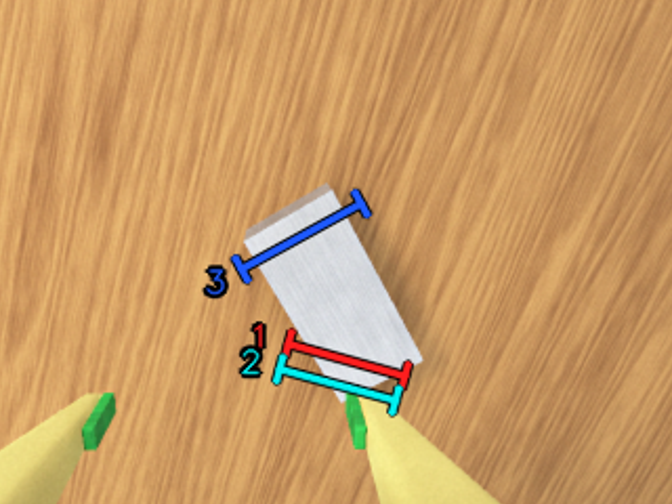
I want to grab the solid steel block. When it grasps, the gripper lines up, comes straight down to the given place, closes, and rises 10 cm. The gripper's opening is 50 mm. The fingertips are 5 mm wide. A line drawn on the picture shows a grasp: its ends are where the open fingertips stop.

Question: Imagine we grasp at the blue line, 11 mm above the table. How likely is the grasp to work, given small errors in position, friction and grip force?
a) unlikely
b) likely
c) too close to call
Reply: b
